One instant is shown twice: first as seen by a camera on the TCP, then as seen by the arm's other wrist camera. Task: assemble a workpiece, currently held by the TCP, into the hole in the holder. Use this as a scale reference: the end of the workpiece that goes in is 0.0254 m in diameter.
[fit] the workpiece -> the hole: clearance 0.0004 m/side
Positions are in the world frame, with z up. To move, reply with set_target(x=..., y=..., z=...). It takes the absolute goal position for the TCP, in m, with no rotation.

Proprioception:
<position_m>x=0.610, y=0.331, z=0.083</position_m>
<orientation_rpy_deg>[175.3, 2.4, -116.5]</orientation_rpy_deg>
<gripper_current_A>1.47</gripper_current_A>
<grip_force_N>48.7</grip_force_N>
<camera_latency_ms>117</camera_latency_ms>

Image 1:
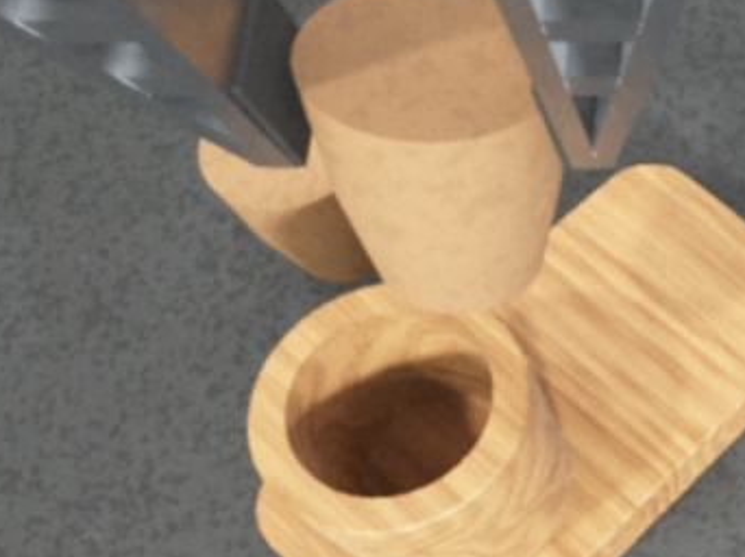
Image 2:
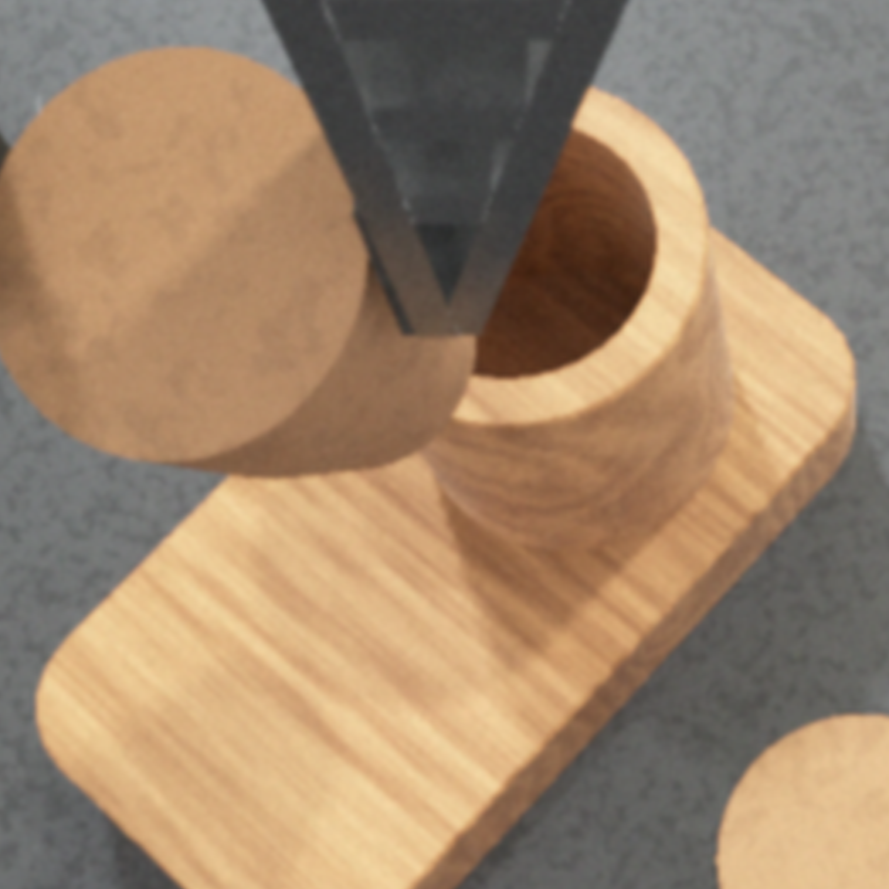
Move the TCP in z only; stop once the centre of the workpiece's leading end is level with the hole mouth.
set_target(x=0.610, y=0.331, z=0.071)
